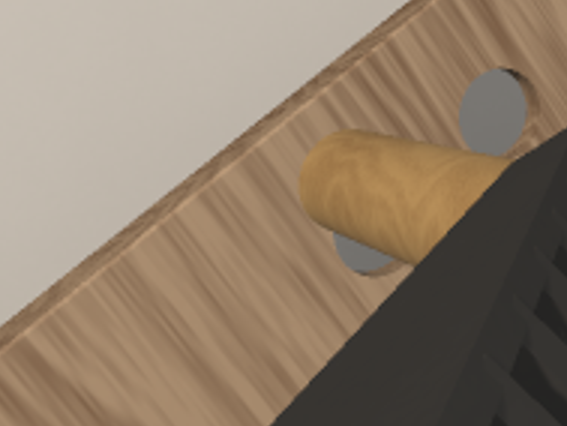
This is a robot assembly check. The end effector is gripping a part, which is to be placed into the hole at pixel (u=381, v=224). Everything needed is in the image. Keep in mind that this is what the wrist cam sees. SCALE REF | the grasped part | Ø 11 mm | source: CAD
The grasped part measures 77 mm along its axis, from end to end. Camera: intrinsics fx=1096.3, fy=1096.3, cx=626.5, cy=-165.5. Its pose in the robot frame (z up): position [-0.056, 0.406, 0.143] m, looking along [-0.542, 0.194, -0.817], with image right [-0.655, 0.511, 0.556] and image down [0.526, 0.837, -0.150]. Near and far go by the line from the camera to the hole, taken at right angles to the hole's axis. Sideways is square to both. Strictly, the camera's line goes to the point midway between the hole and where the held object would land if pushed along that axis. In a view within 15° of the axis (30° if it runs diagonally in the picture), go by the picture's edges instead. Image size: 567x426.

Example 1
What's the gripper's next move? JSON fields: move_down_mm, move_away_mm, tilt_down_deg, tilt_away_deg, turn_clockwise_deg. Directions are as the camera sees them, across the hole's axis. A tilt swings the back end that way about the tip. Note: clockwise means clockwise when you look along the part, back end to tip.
{"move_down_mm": 3.3, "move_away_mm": 7.2, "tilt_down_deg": 0, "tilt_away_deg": 0, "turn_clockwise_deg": 0}
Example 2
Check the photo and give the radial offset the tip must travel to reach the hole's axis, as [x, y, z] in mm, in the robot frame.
[-0.8, 7.9, 0.0]
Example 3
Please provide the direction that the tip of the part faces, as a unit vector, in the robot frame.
[0.00, 0.00, -1.00]
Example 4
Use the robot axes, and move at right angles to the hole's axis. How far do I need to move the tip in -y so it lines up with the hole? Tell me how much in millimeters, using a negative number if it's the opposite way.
-7.9
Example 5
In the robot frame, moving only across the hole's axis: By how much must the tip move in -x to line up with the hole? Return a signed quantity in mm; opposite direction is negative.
0.8
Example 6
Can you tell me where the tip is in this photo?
[347, 179]
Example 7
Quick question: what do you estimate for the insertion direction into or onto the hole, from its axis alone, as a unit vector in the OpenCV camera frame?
[-0.56, 0.15, 0.82]
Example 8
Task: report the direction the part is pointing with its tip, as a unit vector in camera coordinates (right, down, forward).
[-0.56, 0.15, 0.82]
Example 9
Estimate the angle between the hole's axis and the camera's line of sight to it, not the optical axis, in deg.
23°
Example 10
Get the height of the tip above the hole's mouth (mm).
3.3 mm
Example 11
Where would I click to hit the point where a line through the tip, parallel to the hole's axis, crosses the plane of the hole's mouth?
[337, 176]
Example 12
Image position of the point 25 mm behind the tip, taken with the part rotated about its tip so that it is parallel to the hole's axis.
[441, 208]
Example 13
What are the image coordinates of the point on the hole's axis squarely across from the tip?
[392, 228]
